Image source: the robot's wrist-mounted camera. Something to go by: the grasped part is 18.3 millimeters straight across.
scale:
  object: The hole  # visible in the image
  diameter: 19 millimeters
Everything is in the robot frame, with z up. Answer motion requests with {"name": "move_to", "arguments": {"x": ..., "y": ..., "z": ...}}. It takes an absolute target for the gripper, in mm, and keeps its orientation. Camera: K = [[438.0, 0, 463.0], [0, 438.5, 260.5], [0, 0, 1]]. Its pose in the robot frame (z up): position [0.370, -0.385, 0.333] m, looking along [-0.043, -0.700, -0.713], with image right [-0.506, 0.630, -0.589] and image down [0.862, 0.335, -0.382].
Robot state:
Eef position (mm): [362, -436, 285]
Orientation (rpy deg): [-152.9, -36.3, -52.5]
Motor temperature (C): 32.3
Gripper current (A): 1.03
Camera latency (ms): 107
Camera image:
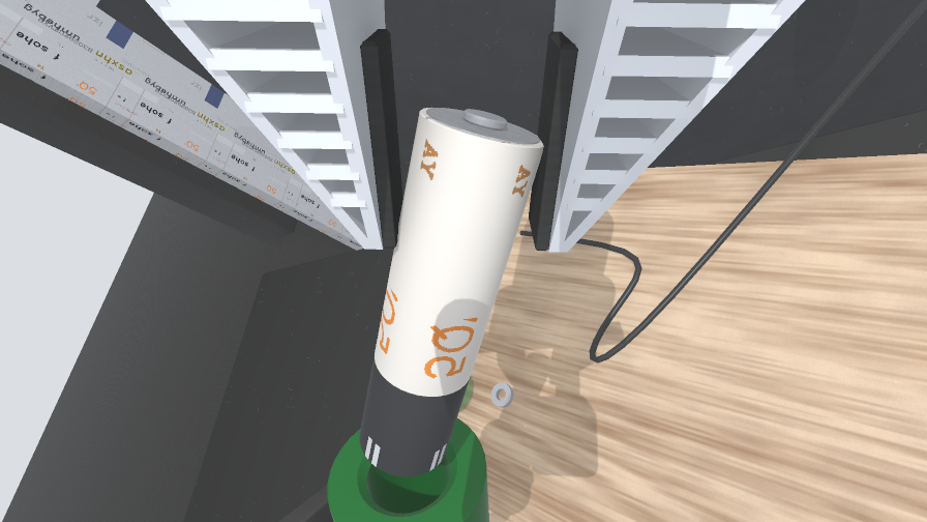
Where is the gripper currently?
[362, -436, 285]
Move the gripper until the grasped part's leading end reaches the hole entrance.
{"name": "move_to", "arguments": {"x": 371, "y": -439, "z": 275}}
